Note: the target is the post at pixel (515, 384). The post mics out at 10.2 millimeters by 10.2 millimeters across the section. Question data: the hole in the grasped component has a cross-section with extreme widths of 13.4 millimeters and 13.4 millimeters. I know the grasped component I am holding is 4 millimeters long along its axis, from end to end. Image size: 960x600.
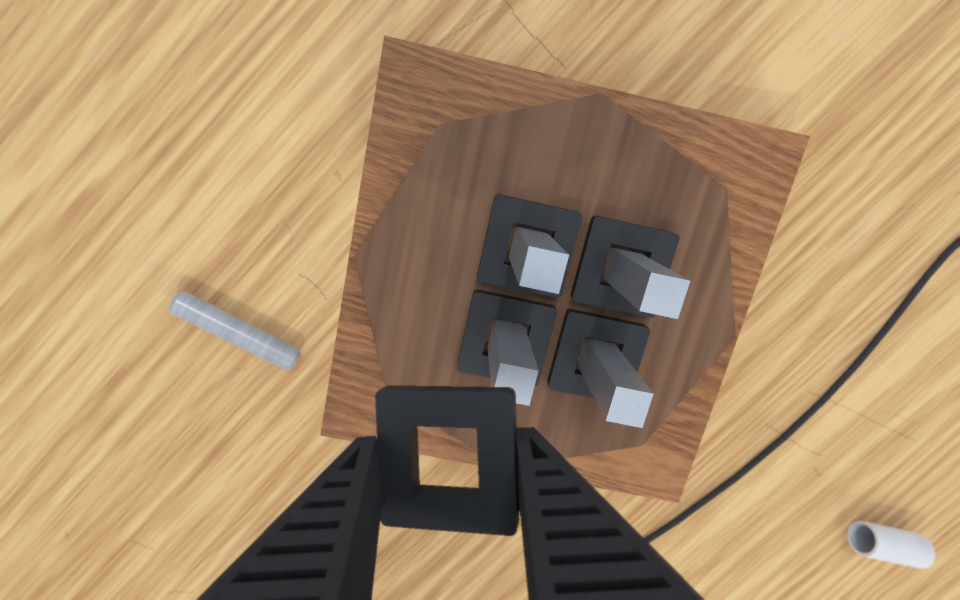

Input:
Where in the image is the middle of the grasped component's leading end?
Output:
(450, 453)
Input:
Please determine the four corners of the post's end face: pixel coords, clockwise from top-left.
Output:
(500, 362), (538, 370), (529, 405), (491, 398)
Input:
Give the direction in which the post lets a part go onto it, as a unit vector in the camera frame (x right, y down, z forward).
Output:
[-0.01, -0.24, 0.97]
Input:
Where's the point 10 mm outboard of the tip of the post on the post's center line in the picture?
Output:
(518, 401)
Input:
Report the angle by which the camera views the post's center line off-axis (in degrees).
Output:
25°
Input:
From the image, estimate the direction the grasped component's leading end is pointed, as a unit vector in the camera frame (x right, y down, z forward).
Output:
[0.22, -0.04, 0.98]
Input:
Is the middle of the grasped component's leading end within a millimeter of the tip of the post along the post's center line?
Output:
No
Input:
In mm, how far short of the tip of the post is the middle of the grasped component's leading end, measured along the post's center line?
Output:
31.5 mm
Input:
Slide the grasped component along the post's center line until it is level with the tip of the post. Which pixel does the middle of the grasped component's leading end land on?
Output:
(455, 387)
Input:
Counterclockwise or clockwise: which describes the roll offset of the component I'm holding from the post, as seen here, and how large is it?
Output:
Counterclockwise, 16°.
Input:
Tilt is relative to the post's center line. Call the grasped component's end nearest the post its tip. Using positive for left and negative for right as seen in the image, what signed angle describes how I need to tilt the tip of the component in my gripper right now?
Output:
12°
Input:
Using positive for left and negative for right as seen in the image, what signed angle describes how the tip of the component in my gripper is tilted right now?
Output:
-12°
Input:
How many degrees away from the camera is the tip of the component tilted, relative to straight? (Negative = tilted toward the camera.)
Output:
12°
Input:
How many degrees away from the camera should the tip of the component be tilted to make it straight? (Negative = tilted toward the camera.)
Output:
-12°
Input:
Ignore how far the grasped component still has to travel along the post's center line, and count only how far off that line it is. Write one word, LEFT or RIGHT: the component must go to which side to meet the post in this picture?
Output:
RIGHT
